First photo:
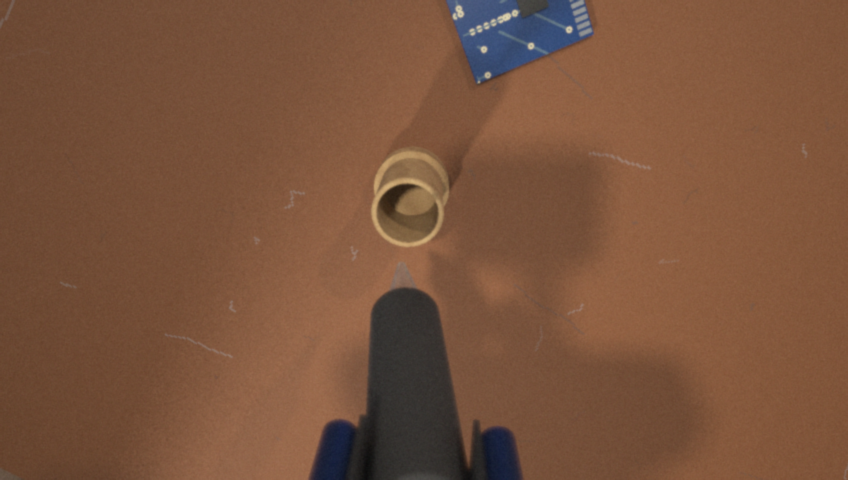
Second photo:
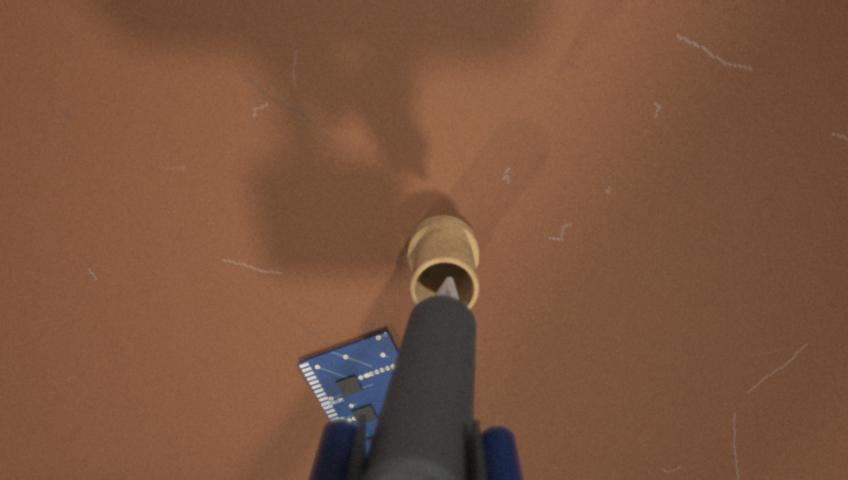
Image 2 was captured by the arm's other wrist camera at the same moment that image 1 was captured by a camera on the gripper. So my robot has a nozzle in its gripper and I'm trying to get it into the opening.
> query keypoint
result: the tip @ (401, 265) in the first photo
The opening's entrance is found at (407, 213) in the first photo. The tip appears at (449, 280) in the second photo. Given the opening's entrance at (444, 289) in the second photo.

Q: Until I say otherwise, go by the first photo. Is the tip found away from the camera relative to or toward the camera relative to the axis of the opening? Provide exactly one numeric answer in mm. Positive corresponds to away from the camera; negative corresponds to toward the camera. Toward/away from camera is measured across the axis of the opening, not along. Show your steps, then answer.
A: The first photo: tip at (401, 265), opening at (407, 213)
The second photo: tip at (449, 280), opening at (444, 289)
Let g be the gap along the axis, d the offset away from the first photo's camera, and s the offset to the right in the first photo
s ≈ 0.5 mm
In the first photo it looks 13.0 mm out along the axis: 0.31 g + 0.95 d - 0.01 s = 13.0
In the second photo it looks -2.2 mm out along the axis: 0.43 g - 0.88 d - 0.18 s = -2.2
Solving: g = 13.9 mm, d = 9.2 mm
Answer: 9.2
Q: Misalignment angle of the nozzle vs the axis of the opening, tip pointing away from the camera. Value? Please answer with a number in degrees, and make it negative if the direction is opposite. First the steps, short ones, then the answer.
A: If it were straight, the nozzle would be seen about 24° from end-on
It's seen about 26° from end-on
Its rear end leans 26 - 24 = 2° away from the camera, so its tip points toward the camera
Answer: -2
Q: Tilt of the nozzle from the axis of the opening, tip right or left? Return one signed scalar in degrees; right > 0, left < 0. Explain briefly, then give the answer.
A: Tip at (401, 265)
50 mm back along its center line: (410, 397)
If it were straight, that would be at (382, 389)
The difference has a component of 28.9 px right
At about 6.15 px/mm, that's 28.9 / 6.15 = 4.7 mm
Its rear end leans asin(4.7 / 50) = 5° that way, so its tip points left
Answer: -5
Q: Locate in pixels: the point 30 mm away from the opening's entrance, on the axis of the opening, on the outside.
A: (400, 256)
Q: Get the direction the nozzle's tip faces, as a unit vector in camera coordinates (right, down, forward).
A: [-0.07, -0.39, 0.92]
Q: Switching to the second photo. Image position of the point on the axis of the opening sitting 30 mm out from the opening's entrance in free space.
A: (446, 346)
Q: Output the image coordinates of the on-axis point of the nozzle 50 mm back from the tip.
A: (430, 397)
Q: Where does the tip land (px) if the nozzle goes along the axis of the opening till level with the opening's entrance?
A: (448, 259)
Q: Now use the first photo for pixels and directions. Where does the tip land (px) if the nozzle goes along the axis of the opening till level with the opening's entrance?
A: (404, 245)
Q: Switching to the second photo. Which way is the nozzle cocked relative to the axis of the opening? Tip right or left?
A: Right
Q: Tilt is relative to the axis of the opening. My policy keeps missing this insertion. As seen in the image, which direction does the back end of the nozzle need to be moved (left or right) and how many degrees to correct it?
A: Right, 5 degrees
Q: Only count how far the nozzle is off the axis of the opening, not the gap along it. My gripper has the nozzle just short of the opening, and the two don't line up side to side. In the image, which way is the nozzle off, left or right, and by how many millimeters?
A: Right, 1.5 mm
